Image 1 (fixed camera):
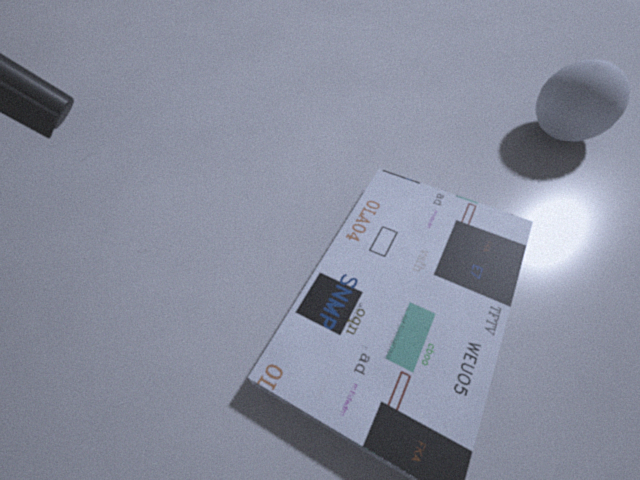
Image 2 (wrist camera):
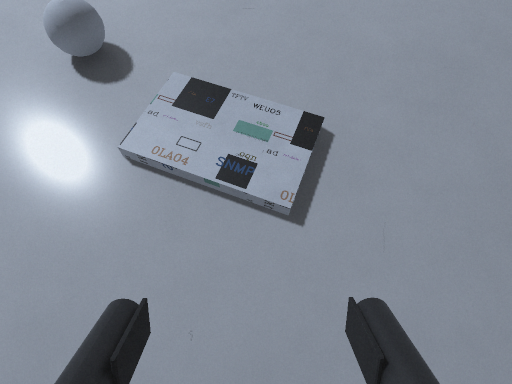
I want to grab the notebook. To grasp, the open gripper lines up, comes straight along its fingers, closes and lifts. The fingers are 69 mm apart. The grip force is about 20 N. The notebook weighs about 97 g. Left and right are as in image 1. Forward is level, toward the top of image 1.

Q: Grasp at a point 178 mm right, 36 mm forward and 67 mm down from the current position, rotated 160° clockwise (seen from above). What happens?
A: It slips out of the fingers as they lift.
